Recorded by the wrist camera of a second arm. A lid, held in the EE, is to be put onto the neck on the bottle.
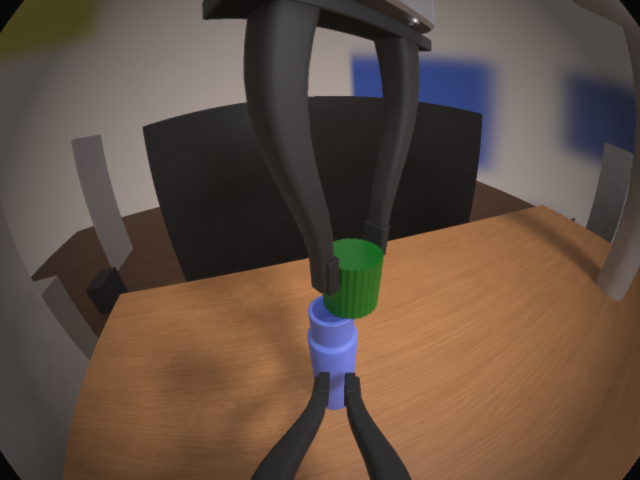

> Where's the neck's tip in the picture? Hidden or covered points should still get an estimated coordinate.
[331, 308]

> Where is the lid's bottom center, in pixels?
[350, 299]

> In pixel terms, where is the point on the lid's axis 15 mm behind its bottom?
[351, 275]

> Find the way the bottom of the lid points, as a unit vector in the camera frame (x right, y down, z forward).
[0.03, 0.88, 0.47]

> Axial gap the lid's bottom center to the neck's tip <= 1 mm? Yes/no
Yes

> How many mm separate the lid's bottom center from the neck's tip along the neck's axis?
0.6 mm

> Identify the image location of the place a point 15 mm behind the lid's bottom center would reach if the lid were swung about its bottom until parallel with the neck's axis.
[350, 275]

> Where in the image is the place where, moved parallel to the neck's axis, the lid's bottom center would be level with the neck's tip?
[350, 300]

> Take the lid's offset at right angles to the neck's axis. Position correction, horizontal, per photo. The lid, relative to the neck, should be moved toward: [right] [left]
Left

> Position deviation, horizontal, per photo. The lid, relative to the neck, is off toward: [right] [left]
Right

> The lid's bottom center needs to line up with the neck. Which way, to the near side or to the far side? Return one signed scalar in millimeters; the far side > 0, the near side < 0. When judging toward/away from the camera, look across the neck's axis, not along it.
-5.4

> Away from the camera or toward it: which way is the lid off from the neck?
away

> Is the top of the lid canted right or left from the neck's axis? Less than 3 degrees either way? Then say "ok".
ok

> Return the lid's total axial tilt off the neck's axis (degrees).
2
